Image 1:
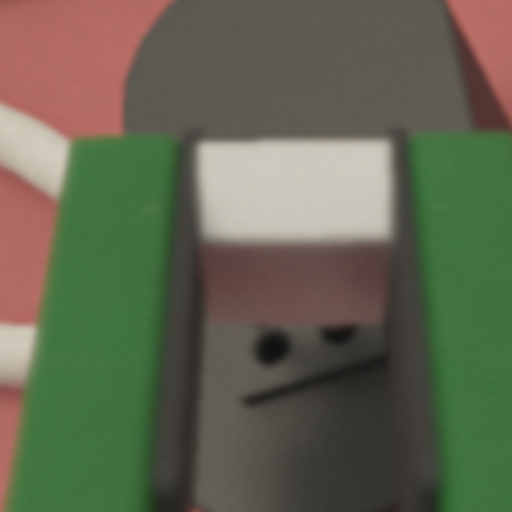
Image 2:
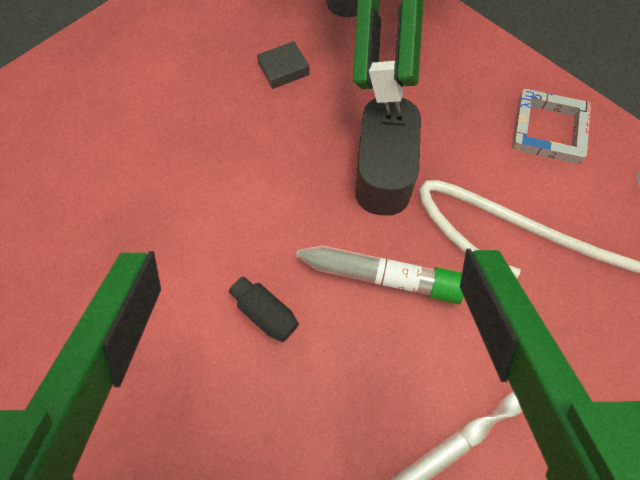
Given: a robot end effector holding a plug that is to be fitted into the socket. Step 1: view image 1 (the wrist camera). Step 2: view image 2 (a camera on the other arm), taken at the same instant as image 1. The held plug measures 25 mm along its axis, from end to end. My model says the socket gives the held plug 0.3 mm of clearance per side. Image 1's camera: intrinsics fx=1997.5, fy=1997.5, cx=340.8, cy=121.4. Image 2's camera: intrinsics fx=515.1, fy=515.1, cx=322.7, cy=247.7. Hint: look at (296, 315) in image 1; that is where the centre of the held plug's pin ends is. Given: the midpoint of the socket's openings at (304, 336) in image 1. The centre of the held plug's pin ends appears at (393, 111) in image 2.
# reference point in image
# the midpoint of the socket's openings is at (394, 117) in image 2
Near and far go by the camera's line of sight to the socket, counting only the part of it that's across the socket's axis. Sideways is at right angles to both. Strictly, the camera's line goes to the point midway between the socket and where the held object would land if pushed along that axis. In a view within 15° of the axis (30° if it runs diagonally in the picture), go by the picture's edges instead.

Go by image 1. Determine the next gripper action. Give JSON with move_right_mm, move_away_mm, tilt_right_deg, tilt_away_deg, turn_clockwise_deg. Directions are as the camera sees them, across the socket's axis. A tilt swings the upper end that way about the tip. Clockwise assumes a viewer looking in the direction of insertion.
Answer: {"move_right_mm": -0.5, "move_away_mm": 0.6, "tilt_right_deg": -10, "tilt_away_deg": 21, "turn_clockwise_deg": -10}
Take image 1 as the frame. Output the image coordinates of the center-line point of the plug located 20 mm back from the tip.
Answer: (295, 218)
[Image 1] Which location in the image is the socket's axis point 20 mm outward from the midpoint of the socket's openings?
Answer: (192, 197)
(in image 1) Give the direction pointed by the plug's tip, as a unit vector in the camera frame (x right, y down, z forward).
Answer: [-0.02, 0.38, 0.92]
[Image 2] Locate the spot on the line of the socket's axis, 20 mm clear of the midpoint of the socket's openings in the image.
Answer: (399, 88)
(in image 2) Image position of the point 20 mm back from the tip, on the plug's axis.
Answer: (384, 75)
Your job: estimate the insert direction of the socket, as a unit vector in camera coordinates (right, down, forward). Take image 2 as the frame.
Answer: [0.00, 0.39, 0.92]
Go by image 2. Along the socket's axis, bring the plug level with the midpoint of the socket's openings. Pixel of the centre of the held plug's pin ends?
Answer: (392, 116)
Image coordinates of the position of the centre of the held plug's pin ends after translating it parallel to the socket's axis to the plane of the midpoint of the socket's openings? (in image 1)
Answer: (314, 337)
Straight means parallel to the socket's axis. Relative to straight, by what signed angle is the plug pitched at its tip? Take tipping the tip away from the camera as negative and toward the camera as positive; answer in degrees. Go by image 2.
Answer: +13°
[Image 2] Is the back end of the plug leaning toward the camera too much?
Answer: No
